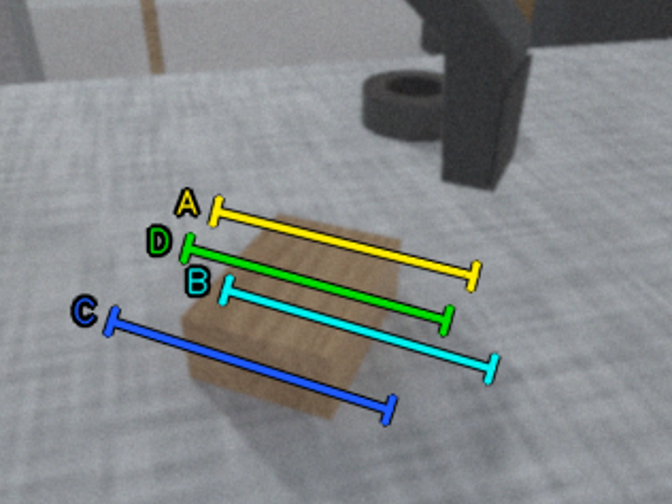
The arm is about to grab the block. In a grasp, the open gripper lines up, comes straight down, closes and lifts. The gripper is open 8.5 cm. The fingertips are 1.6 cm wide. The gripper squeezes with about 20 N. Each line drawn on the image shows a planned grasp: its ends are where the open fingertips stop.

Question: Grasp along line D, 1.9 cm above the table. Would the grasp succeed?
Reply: Yes
